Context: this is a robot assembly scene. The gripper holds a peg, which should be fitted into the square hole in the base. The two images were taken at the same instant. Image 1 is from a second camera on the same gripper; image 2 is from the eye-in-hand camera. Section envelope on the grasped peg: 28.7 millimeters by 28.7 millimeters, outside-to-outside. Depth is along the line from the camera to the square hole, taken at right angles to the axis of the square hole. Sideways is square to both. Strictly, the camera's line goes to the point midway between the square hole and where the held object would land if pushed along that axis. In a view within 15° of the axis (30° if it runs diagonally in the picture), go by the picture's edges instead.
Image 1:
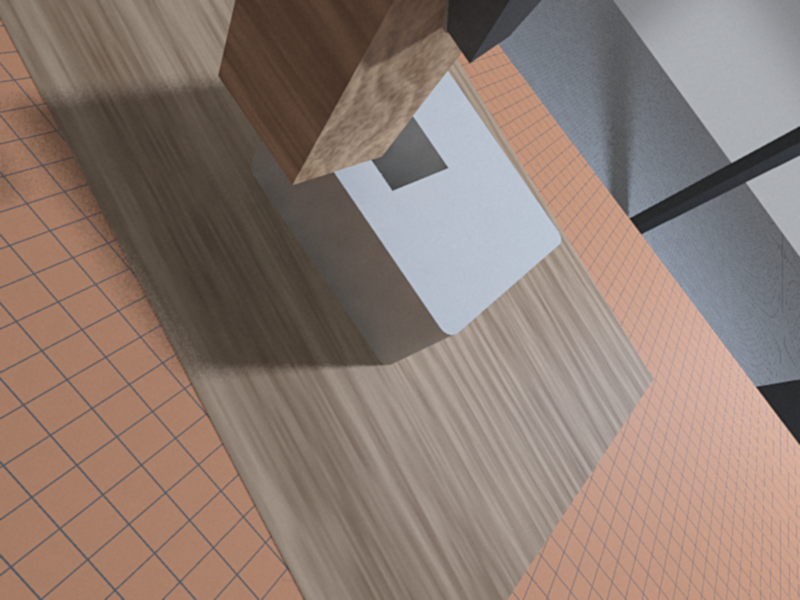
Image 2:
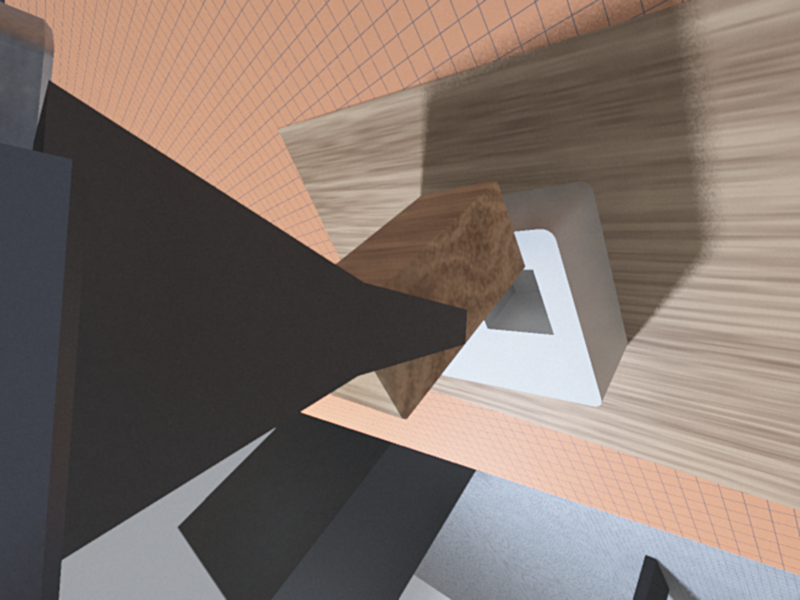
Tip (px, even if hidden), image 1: [306, 121]
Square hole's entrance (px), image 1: [396, 140]
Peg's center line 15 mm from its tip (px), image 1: [330, 72]
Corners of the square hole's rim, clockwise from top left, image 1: [336, 109], [400, 97], [448, 168], [392, 191]
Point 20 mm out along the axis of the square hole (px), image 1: [433, 93]
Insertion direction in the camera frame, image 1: [-0.52, 0.36, 0.77]
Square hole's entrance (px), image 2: [507, 302]
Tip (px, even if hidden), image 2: [472, 229]
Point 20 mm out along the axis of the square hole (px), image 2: [482, 335]
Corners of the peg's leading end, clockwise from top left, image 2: [424, 196], [496, 181], [524, 264], [453, 266]
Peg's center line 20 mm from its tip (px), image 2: [438, 263]
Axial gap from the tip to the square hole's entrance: 11.0 mm
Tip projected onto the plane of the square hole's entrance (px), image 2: [488, 212]
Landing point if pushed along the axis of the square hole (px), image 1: [291, 151]
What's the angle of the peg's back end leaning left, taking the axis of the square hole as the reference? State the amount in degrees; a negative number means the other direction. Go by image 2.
0
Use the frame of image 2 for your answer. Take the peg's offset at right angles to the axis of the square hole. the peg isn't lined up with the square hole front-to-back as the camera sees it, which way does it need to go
back, away from the camera
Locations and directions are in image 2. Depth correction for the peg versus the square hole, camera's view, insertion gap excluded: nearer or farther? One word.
farther
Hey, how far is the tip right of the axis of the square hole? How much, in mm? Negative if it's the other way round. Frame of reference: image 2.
-25.6
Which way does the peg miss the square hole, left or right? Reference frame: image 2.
left
